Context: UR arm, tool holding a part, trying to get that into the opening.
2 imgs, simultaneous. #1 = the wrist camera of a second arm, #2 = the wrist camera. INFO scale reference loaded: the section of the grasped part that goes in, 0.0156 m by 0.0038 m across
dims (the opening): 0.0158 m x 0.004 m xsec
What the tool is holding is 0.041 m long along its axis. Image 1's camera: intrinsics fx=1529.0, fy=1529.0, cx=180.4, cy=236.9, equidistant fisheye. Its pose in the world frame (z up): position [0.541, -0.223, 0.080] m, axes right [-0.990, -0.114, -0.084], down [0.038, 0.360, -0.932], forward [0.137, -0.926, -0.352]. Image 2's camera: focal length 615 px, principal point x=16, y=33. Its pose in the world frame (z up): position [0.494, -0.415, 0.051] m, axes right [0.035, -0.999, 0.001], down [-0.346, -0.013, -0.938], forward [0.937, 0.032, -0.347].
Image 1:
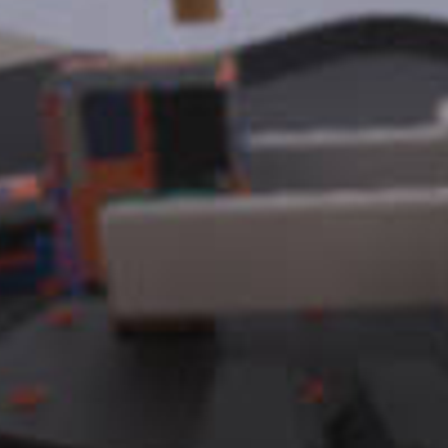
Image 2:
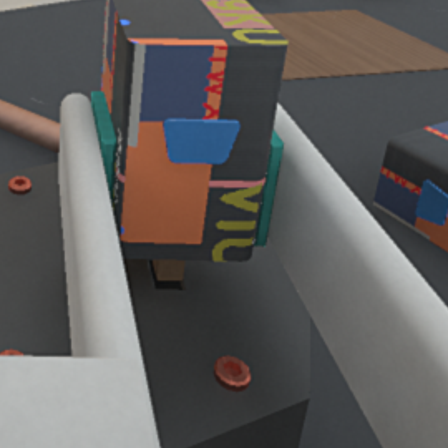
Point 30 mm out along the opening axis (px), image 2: x=176, y=83
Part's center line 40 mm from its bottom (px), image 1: x=141, y=74
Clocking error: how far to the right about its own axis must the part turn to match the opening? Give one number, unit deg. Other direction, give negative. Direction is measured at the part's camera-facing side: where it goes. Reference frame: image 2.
0
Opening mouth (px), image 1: x=165, y=331
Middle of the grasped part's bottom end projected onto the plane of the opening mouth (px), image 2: x=159, y=251
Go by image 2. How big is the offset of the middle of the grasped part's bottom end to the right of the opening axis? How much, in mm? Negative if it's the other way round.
0.0
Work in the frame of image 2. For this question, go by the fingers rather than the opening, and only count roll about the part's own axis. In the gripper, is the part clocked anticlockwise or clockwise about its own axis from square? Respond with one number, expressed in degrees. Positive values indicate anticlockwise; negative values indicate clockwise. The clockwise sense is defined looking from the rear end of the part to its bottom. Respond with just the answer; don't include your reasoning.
-1
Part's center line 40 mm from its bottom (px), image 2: x=184, y=12
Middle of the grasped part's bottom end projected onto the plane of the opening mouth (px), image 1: x=165, y=331
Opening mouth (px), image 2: x=159, y=251
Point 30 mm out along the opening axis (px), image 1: x=147, y=146
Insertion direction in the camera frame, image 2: [0.00, 0.94, 0.35]
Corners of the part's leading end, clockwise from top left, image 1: x=119, y=322, x=213, y=320, x=211, y=329, x=115, y=332
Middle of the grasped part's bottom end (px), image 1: x=164, y=326
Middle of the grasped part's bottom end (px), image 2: x=160, y=247
